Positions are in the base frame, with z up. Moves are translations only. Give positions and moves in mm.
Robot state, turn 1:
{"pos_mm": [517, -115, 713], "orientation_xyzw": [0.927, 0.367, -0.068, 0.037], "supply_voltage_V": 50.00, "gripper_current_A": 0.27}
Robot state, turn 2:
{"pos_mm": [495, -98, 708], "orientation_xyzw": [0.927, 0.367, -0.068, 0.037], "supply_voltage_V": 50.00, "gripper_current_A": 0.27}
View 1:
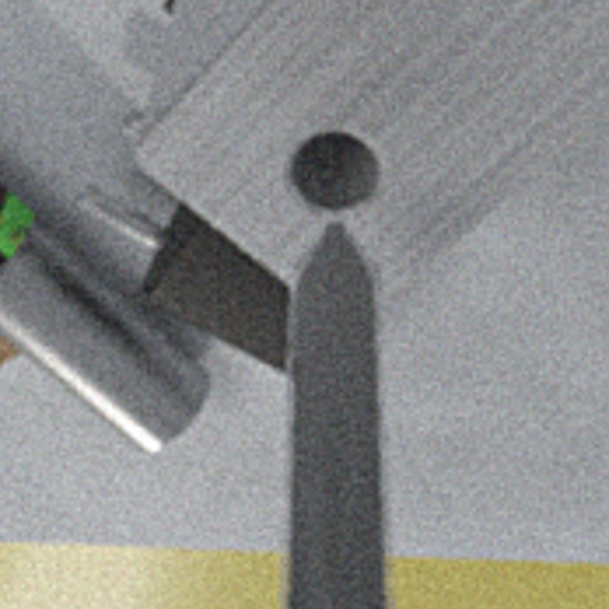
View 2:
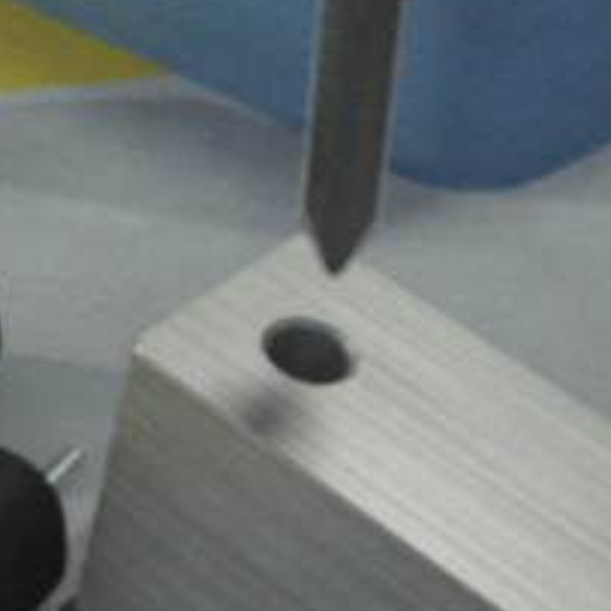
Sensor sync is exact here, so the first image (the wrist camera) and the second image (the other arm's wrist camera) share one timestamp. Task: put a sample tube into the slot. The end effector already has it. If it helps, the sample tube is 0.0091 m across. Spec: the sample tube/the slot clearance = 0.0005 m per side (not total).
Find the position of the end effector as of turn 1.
[517, -115, 713]

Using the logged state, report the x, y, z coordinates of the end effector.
[495, -98, 708]

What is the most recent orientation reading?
[0.927, 0.367, -0.068, 0.037]

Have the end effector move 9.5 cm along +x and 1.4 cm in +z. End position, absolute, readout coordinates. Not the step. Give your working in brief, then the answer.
Now at [495, -98, 708]
Move by [95, 0, 14]
x: 495 + 95 = 590
y: -98 + 0 = -98
z: 708 + 14 = 722
=> [590, -98, 722]
